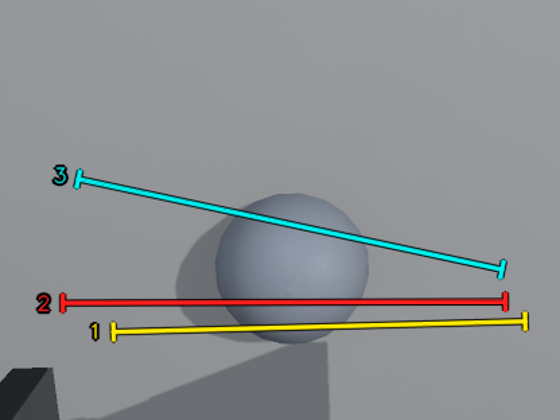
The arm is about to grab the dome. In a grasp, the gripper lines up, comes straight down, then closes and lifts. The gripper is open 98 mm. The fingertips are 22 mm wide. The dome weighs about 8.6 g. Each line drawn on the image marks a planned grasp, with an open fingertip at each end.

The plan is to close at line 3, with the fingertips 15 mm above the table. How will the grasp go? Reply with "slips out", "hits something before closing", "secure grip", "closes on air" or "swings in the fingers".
slips out
